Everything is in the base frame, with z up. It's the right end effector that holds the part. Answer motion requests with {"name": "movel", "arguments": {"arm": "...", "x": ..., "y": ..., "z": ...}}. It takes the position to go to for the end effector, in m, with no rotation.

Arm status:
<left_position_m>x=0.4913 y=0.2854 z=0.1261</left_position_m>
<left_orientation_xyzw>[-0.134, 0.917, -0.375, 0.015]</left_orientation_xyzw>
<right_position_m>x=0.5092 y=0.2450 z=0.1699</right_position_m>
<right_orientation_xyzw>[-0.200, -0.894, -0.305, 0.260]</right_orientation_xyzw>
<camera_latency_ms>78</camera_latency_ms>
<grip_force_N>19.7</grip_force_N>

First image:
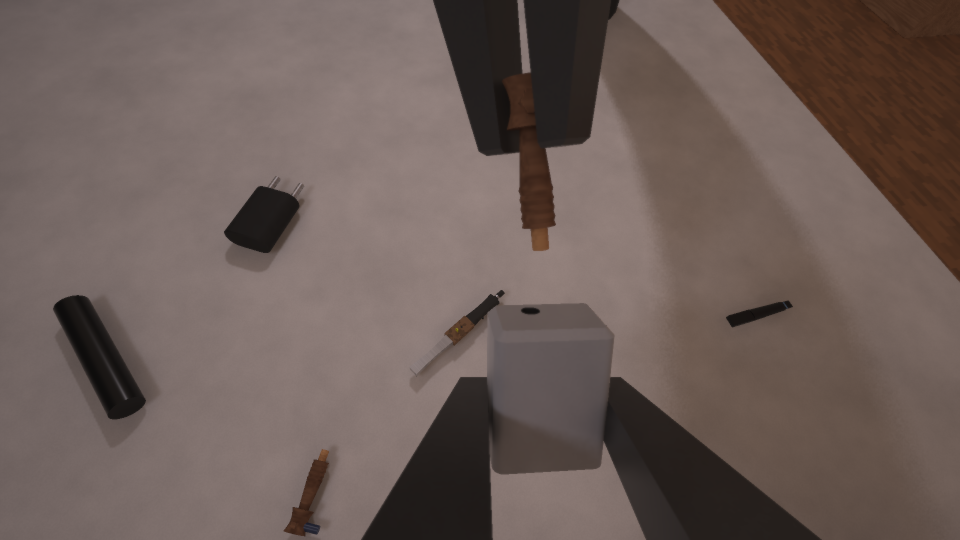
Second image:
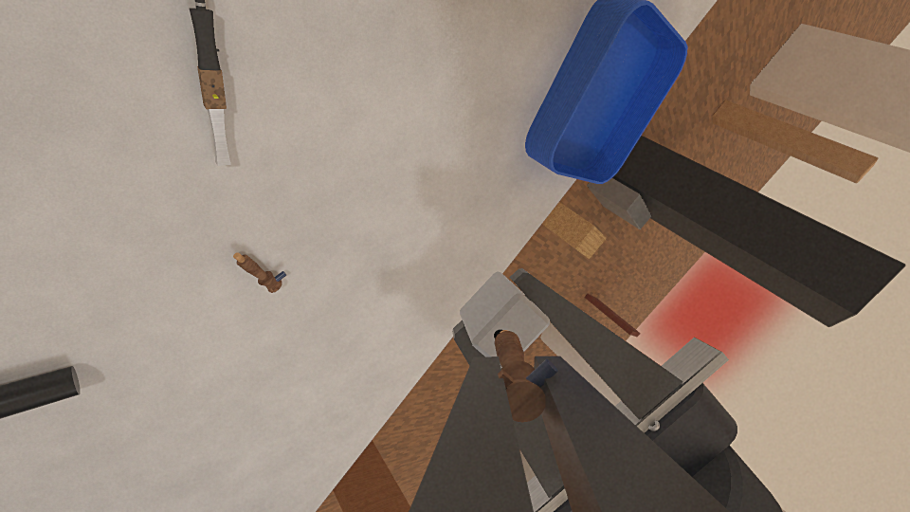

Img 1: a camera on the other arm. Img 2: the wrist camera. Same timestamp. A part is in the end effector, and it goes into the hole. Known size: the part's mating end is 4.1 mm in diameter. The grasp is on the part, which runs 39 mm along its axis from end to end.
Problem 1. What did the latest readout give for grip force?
19.7 N
